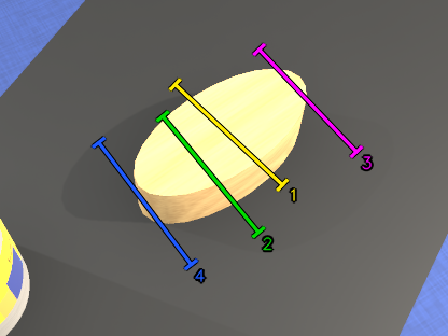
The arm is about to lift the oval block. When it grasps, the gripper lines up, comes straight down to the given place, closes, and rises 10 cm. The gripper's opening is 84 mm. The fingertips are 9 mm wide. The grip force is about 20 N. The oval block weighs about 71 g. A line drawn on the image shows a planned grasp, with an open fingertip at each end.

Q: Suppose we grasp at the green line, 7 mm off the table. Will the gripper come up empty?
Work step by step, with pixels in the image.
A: Open fingertips: [162, 116] and [258, 232]
Way in: clear.
The fingers overlap it by 24 mm from their tips.
Width at the pads: 48 mm
Once gripped, the pads press on it head-on.
Weight: about 71 g
Center of mass: [221, 145], 12 mm horizontally from the middle of where it's gripped
The pads can hold that.
Answer: No.
